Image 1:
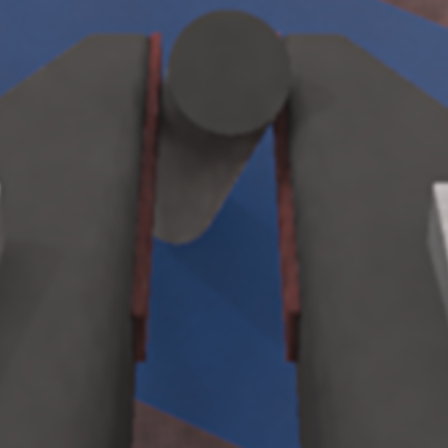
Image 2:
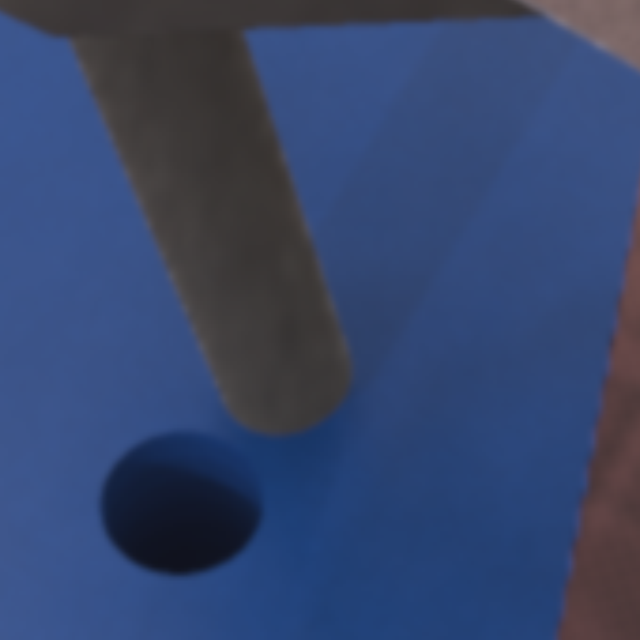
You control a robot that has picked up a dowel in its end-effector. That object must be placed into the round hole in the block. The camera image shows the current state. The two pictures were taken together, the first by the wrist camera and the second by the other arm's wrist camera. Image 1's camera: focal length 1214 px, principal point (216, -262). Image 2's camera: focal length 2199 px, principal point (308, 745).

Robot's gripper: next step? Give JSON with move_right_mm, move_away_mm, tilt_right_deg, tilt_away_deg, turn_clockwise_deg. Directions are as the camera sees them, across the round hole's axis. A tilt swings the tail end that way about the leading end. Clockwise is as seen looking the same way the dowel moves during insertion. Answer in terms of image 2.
{"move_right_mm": -7.3, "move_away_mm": -7.1, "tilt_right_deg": 10, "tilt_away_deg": -4, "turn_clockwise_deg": 0}
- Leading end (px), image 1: (177, 201)
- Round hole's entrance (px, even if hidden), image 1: (118, 126)
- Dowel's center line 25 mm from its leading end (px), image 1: (194, 158)
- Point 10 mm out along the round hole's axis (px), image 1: (112, 123)
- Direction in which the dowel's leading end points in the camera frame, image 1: [-0.09, 0.49, 0.87]
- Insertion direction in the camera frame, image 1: [-0.02, 0.34, 0.94]
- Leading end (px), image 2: (286, 377)
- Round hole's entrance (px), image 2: (181, 502)
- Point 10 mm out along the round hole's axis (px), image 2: (167, 416)
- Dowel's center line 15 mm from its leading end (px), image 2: (229, 225)
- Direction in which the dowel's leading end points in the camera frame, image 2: [0.20, 0.42, 0.88]
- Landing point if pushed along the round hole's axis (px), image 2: (287, 390)
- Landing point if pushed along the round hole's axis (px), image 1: (177, 201)
